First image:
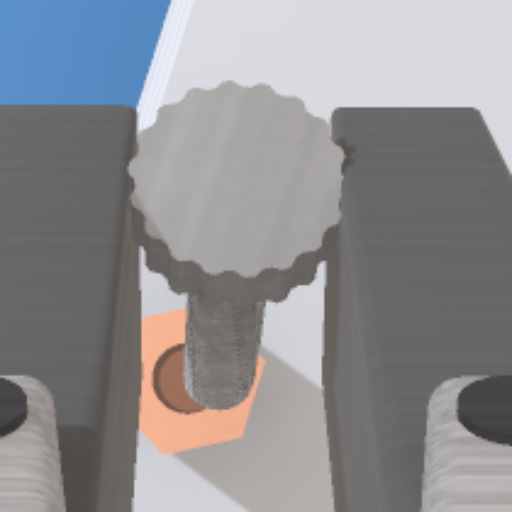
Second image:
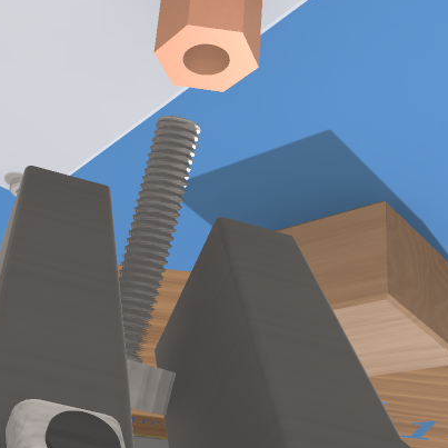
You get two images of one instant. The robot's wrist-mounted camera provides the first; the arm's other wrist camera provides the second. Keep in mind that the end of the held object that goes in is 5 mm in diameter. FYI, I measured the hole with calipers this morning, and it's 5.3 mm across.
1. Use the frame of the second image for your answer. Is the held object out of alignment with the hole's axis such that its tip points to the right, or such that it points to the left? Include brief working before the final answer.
Tip at (179, 123)
20 mm back along its center line: (133, 303)
If it were straight, that would be at (162, 290)
The difference has a component of 28.9 px to the left
At about 9.97 px/mm, that's 28.9 / 9.97 = 2.9 mm
Its rear end leans asin(2.9 / 20) = 8° that way, so its tip points to the right
Final answer: right
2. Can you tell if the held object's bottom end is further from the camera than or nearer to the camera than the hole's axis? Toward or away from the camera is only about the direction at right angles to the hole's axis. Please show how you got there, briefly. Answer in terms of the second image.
Tip at (179, 123), hole at (206, 59)
Gap along the axis ≈ 9.7 mm
Pushed straight in, it lands at (187, 53)
Its miss has a component of 4.7 px nearer to the camera
Scale that way ≈ 5.97 px/mm
Offset = 4.7 / 5.97 = 0.8 mm
Final answer: nearer
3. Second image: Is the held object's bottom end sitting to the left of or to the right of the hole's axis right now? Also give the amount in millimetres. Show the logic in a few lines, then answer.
Tip at (179, 123), hole at (206, 59)
Gap along the axis ≈ 9.7 mm
Pushed straight in, it lands at (187, 53)
Its miss has a component of 19.5 px to the left
Scale that way ≈ 8.95 px/mm
Offset = 19.5 / 8.95 = 2.2 mm
Final answer: 2.2 mm left
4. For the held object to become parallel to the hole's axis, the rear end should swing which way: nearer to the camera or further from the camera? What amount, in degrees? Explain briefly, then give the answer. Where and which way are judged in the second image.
If it were straight, the held object would be seen about 54° from end-on
It's seen about 73° from end-on
Its rear end leans 73 - 54 = 19° further from the camera, so its tip points nearer to the camera
Final answer: 19 deg nearer
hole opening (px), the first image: (187, 378)
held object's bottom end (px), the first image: (218, 378)
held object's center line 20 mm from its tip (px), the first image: (230, 256)
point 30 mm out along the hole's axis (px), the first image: (179, 375)
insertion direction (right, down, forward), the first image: [-0.02, 0.05, 1.00]
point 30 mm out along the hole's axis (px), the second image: (183, 299)
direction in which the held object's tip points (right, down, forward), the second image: [0.26, -0.96, 0.11]
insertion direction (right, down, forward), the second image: [0.15, -0.88, 0.45]
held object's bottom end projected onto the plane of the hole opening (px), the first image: (218, 379)
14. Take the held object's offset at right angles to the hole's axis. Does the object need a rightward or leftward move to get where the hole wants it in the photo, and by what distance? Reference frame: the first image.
Leftward, 2.3 mm
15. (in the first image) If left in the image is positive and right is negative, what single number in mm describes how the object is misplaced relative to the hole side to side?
-2.3 mm
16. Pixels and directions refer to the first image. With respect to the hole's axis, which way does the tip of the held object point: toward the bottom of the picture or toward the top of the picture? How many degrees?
21 deg down
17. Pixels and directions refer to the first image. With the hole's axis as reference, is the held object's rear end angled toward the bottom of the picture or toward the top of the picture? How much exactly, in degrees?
21 deg up
